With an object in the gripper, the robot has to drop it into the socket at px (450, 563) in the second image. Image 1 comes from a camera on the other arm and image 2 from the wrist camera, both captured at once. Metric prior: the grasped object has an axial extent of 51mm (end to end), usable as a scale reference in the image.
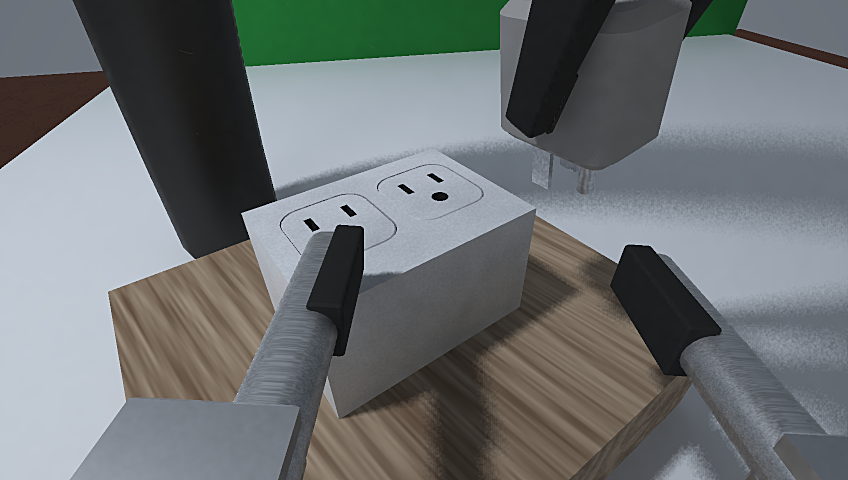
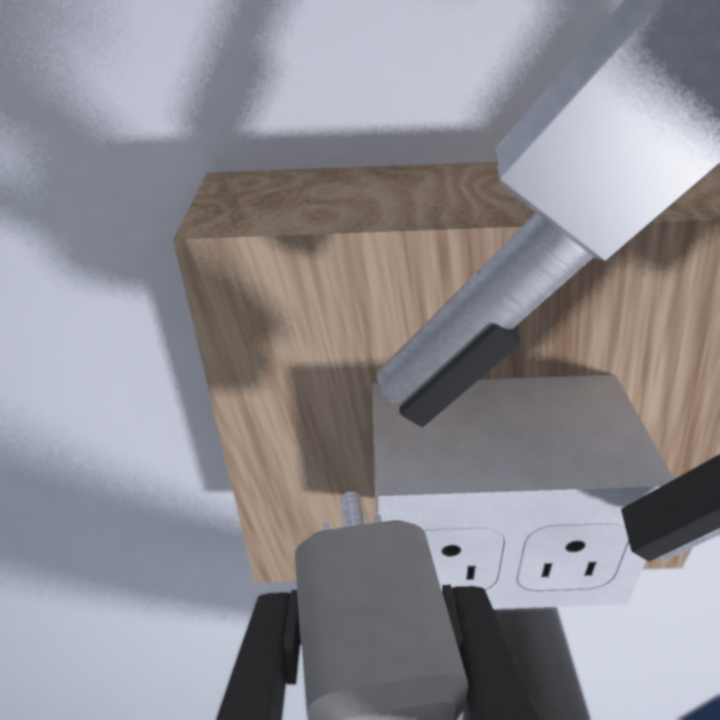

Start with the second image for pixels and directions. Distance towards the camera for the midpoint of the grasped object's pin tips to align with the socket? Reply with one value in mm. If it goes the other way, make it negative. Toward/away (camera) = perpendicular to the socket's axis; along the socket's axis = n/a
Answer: -36.9
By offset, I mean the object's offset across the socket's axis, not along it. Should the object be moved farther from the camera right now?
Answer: Yes
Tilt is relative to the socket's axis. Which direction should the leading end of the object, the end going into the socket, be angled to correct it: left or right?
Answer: right
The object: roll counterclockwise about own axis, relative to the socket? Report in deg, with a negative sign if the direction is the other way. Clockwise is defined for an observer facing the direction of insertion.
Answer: 0
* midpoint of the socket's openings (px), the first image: (429,189)
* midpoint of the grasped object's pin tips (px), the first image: (568,183)
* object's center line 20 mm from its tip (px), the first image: (575,122)
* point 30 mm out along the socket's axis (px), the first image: (428,102)
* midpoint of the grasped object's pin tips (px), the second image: (351,512)
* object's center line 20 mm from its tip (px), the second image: (363,587)
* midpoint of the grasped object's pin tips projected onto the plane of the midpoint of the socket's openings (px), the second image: (350,484)
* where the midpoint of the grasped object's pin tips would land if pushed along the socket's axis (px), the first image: (563,207)
